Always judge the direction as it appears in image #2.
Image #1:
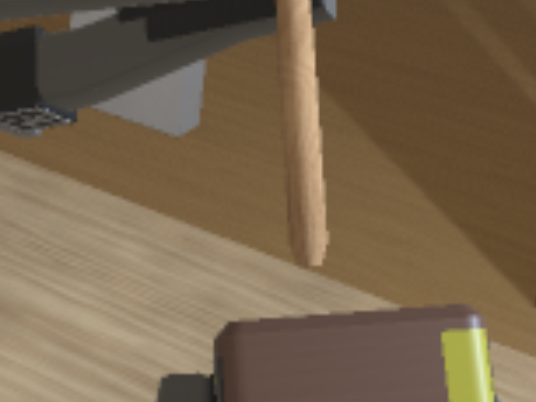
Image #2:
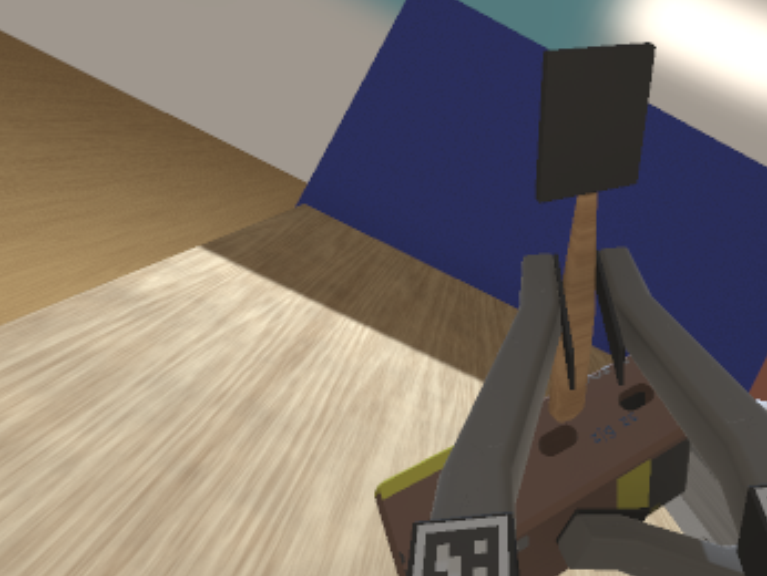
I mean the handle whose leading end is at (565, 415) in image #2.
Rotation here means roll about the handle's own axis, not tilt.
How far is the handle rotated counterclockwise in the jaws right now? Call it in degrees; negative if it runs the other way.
21.1
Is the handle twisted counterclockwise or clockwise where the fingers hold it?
Counterclockwise
